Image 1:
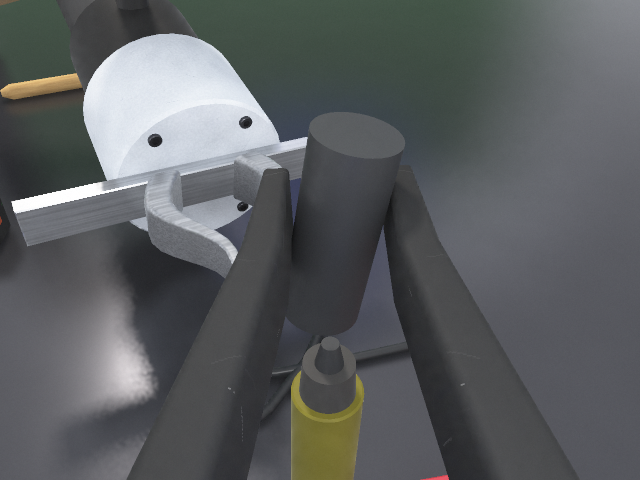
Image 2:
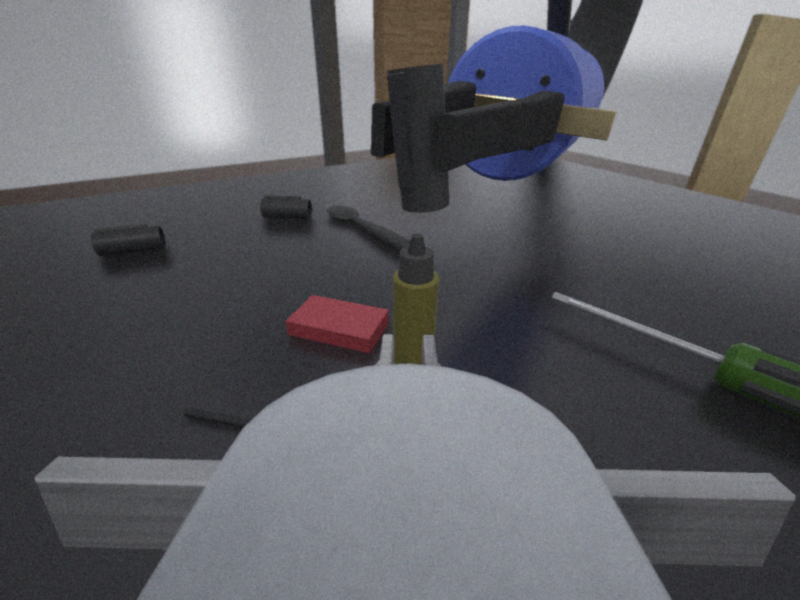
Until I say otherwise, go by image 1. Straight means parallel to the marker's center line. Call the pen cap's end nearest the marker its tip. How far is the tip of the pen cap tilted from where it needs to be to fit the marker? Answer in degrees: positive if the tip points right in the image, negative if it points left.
-7°

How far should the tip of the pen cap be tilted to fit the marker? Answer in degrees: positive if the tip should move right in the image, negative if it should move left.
+7°

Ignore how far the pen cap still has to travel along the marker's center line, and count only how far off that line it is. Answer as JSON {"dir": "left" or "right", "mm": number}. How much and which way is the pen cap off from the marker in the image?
{"dir": "left", "mm": 2.9}

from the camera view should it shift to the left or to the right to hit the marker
to the right

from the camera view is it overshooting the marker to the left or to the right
to the left
